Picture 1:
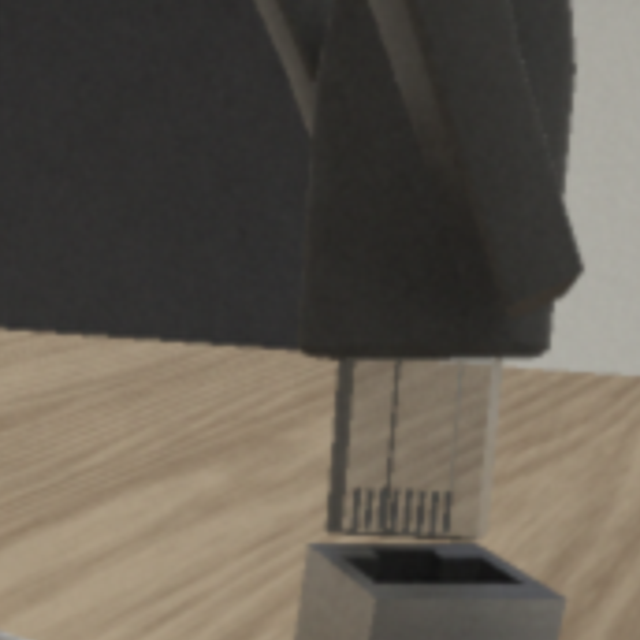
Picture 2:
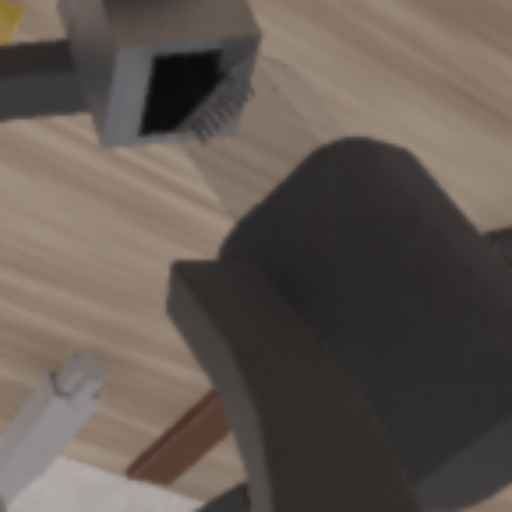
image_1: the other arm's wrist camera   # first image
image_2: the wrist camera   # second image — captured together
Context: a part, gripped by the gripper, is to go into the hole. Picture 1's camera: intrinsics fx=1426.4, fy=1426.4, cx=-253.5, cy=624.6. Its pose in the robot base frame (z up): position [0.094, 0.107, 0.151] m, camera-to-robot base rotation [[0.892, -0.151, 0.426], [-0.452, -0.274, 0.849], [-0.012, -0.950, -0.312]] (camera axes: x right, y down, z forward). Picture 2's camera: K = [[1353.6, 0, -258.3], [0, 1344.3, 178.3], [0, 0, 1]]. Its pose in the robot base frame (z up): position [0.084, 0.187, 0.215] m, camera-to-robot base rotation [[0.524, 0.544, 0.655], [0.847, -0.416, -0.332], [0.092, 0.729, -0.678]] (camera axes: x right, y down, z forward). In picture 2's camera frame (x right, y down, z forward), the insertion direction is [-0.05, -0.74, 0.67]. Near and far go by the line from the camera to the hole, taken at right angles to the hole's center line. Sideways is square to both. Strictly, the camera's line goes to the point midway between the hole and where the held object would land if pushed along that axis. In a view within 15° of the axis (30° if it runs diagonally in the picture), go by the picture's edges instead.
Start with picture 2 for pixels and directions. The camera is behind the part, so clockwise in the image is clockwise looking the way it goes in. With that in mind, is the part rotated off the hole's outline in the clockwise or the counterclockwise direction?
It's rotated off in the clockwise direction.
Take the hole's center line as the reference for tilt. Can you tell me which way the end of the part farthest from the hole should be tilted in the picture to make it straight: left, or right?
Left
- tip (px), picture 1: [406, 535]
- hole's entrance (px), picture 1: [430, 569]
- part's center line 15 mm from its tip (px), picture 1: [420, 356]
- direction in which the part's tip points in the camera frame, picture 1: [-0.02, 0.99, 0.14]
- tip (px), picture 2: [231, 98]
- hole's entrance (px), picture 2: [178, 94]
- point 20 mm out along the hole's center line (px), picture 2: [236, 244]
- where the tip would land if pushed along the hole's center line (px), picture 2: [227, 89]
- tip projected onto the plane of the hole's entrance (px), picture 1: [403, 551]
